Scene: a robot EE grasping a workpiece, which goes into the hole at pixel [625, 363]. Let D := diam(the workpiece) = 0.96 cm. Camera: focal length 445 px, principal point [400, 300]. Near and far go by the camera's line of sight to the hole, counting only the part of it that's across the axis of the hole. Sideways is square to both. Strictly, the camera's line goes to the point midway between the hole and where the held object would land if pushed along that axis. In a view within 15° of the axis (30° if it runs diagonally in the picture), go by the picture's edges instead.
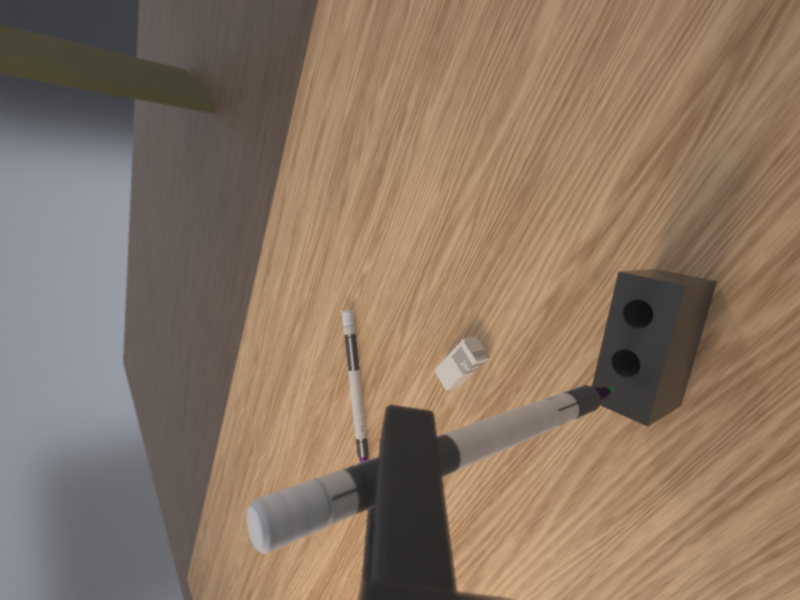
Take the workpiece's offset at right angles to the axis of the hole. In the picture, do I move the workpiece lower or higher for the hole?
Move it higher in the picture.
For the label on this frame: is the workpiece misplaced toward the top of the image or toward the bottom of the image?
Bottom
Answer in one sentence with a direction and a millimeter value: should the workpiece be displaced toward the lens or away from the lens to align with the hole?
It should be displaced 7.2 mm toward the lens.
